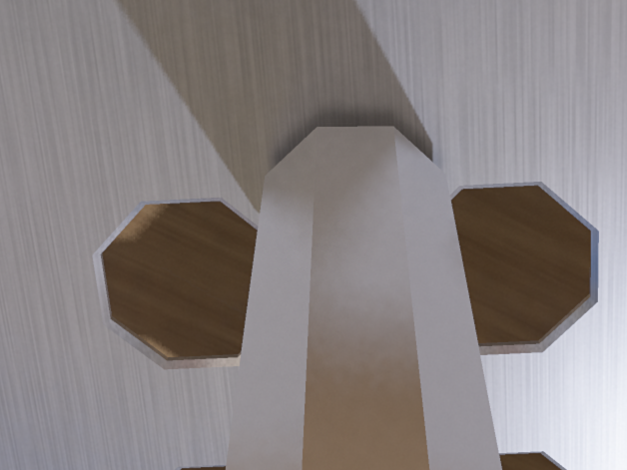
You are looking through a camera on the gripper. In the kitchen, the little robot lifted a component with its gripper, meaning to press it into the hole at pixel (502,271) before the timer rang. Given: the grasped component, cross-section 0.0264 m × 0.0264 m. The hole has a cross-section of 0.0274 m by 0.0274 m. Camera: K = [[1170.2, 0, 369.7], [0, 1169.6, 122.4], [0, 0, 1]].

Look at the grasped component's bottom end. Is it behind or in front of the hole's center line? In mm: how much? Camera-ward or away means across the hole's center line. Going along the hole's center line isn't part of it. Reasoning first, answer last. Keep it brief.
Tip at (355, 206), hole at (502, 271)
Gap along the axis ≈ 2.7 mm
Pushed straight in, it lands at (355, 198)
Its miss has a component of 84.4 px toward the viewer
Scale that way ≈ 5.95 px/mm
Offset = 84.4 / 5.95 = 14.2 mm
Final answer: 14.2 mm in front
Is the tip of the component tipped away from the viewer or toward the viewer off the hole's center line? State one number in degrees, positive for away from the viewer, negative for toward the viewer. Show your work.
If it were straight, the component would be seen about 25° from end-on
It's seen about 27° from end-on
Its back end leans 27 - 25 = 2° away from the viewer, so its tip points toward the viewer
Final answer: -2
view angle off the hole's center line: 28°
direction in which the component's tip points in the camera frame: [-0.02, -0.40, 0.92]
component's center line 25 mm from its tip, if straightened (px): (351, 287)
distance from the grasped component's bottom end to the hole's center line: 25.5 mm
